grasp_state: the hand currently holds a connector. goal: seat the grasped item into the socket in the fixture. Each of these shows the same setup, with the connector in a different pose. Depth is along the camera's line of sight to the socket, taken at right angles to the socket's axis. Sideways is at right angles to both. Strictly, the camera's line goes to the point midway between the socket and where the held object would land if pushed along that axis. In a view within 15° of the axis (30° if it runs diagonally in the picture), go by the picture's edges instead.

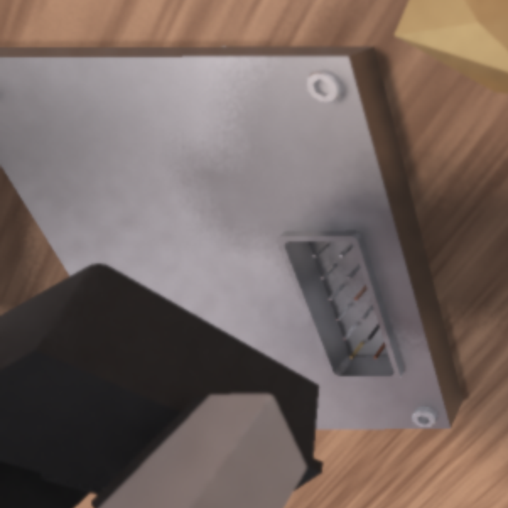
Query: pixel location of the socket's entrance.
(342, 313)

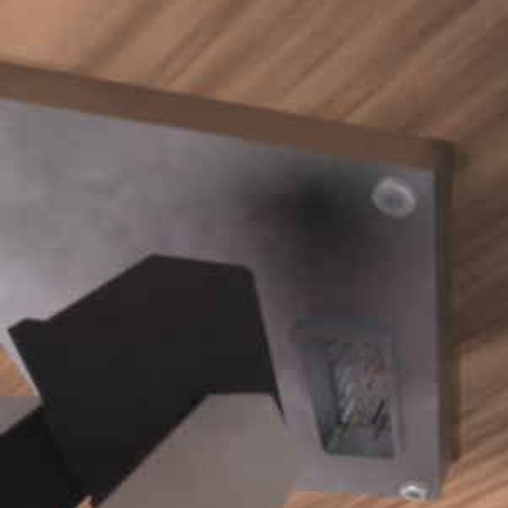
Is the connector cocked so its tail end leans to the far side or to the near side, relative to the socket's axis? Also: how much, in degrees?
near side, 5°
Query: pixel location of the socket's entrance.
(350, 403)
